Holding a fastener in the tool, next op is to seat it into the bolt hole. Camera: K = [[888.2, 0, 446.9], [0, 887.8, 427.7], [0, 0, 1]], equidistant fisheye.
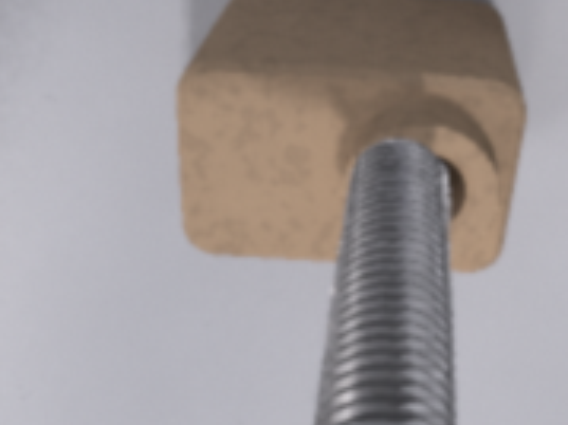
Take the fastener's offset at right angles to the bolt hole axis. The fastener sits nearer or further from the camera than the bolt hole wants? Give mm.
Nearer, 12 mm.
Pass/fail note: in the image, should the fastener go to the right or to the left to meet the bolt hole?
To the right
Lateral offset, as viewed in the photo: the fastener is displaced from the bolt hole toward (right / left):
Left
